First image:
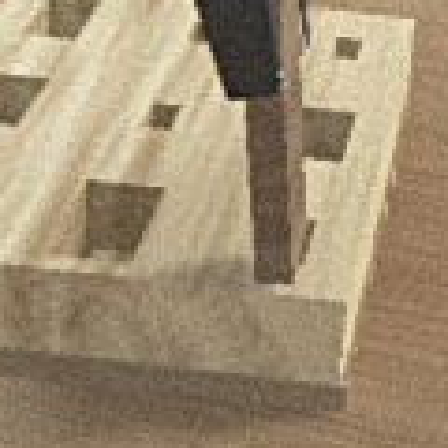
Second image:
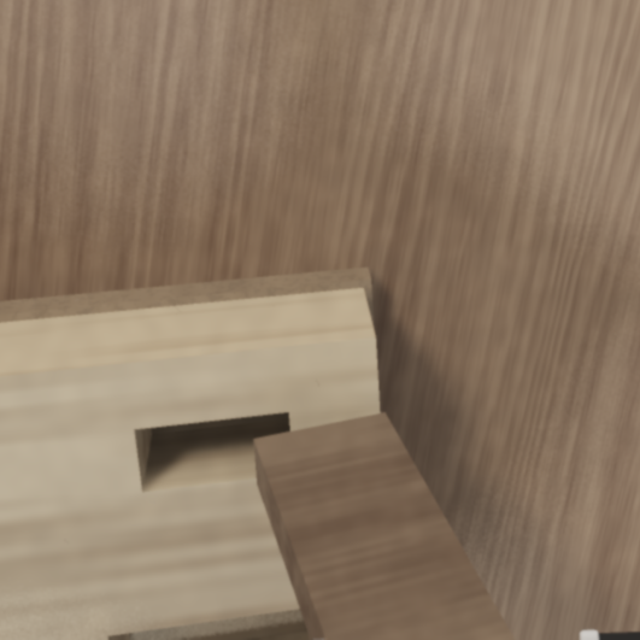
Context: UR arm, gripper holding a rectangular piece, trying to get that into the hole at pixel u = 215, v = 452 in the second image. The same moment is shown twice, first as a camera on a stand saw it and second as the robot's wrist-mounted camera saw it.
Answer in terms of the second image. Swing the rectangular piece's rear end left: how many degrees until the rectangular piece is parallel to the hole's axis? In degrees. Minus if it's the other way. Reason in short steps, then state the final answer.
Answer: Tip at (321, 447)
30 mm back along its center line: (385, 587)
If it were straight, that would be at (336, 581)
The difference has a component of 49.0 px right
At about 8.68 px/mm, that's 49.0 / 8.68 = 5.6 mm
Its rear end leans asin(5.6 / 30) = 11° that way, so its tip points left
Final answer: 11

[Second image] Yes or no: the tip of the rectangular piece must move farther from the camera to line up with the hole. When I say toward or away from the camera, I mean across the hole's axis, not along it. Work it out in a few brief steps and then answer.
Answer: The second image: tip at (321, 447), hole at (215, 452)
The first image: tip at (281, 254), hole at (285, 239)
Let g be the gap along the axis, d the offset away from the second image's camera, and s the offset to the right in the second image
s ≈ 14.7 mm
In the second image it looks -0.7 mm out along the axis: 0.5 g + 0.86 d - 0.08 s = -0.7
In the first image it looks -3.0 mm out along the axis: 0.9 g + 0.07 d - 0.44 s = -3.0
Solving: g = 4.0 mm, d = -1.8 mm
Final answer: Yes

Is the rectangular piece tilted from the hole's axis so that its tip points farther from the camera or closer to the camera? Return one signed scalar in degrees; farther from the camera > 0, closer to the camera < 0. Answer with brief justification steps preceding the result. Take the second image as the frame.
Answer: Tip at (321, 447)
30 mm back along its center line: (385, 587)
If it were straight, that would be at (336, 581)
The difference has a component of 13.9 px farther from the camera
At about 7.38 px/mm, that's 13.9 / 7.38 = 1.9 mm
Its rear end leans asin(1.9 / 30) = 4° that way, so its tip points closer to the camera
Final answer: -4

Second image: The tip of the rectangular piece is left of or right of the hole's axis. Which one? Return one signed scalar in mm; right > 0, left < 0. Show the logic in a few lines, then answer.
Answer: Tip at (321, 447), hole at (215, 452)
Gap along the axis ≈ 4.0 mm
Pushed straight in, it lands at (320, 433)
Its miss has a component of 104.9 px right
Scale that way ≈ 7.16 px/mm
Offset = 104.9 / 7.16 = 14.7 mm
Final answer: 14.7

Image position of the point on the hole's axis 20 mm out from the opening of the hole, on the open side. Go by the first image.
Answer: (292, 149)

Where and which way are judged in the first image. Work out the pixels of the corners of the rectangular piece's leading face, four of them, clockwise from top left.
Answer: (270, 225), (307, 227), (293, 285), (254, 283)

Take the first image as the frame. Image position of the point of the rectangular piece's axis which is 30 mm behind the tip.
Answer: (275, 126)

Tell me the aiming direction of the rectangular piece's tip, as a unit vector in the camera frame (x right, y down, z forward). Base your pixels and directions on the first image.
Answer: [0.00, 0.84, 0.54]

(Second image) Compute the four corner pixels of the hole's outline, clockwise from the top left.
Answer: (133, 429), (289, 411), (294, 473), (142, 492)

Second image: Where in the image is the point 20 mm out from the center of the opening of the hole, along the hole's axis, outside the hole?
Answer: (210, 534)

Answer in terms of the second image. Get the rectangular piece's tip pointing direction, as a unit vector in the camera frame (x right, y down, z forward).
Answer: [-0.36, -0.34, 0.87]

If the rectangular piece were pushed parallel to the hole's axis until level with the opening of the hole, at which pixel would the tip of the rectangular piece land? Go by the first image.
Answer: (280, 273)

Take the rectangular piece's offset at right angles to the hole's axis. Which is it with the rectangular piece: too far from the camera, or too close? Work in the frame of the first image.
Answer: Too close to the camera, 14.8 mm.

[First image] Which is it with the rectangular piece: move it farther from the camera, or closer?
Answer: Move it farther from the camera, 14.8 mm.
